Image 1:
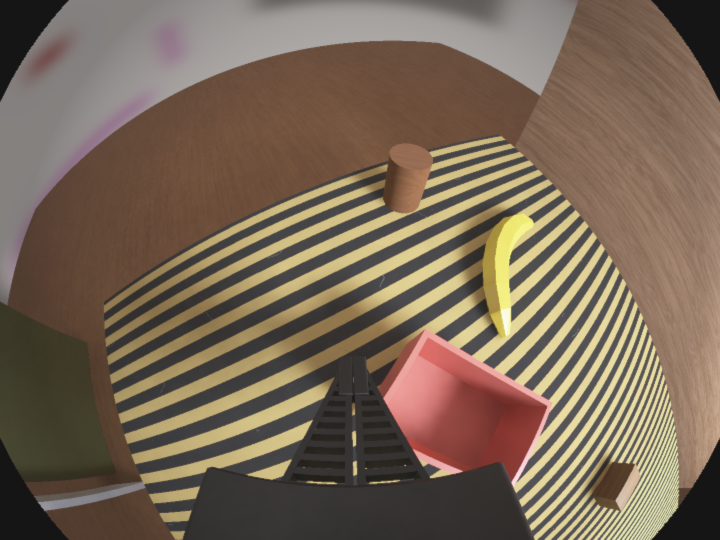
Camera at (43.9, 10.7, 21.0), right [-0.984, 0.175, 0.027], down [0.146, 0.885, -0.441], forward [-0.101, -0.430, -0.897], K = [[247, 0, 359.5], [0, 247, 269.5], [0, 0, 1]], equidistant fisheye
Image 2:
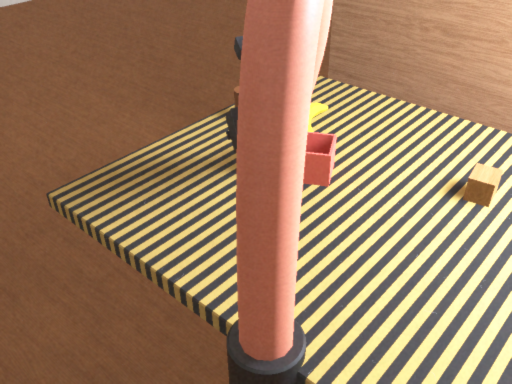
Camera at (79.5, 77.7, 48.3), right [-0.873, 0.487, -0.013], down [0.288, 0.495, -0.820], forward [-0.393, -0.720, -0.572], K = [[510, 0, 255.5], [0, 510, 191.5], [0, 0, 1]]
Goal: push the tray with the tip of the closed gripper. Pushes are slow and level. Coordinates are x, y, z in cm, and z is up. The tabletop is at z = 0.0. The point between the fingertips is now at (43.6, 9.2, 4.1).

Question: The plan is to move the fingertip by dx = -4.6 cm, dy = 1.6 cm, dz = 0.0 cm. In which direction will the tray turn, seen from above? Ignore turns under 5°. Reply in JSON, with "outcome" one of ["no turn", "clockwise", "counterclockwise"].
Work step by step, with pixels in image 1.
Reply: The push goes from (352, 361) to (423, 370).
In image 1, it goes mostly right.
The center of mass is at (453, 416). Projected to the push's height, it's at (462, 418).
The push's line passes above the center of mass.
Pushing right, above the center of mass, turns it clockwise.
Answer: {"outcome": "clockwise"}
